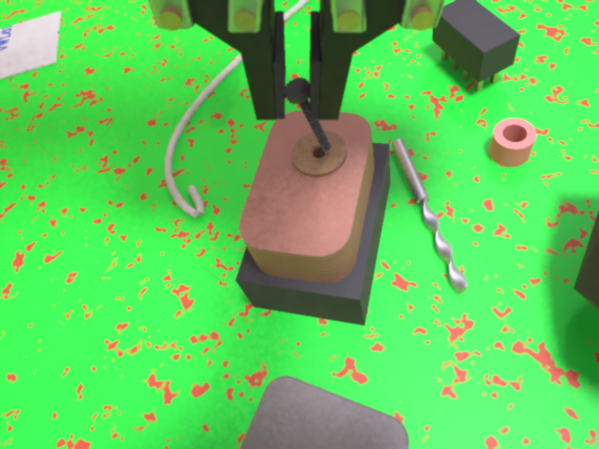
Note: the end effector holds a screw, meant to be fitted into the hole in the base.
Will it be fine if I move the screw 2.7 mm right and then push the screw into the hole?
Not yet. That move goes the wrong way. Swing the screw's top 11° right, pivoting on its tip. Move the screw 2.7 mm left. Then slide it straight in.
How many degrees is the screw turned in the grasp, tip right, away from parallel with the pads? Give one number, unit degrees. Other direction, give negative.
21
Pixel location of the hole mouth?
[318, 151]
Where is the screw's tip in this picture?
[326, 147]
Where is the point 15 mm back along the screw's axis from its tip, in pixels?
[310, 115]
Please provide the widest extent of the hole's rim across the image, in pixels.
13
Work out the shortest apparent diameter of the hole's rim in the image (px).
10
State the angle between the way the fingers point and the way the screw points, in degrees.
21
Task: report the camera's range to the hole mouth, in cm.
15.5 cm
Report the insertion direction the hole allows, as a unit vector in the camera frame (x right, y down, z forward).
[0.18, 0.51, 0.84]
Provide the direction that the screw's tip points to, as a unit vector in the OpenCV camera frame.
[0.36, 0.49, 0.80]
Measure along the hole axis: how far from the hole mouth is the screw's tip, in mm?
1.4 mm
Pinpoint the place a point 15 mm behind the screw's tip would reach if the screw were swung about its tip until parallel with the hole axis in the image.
[320, 114]
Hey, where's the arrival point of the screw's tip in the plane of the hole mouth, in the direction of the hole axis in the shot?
[327, 150]
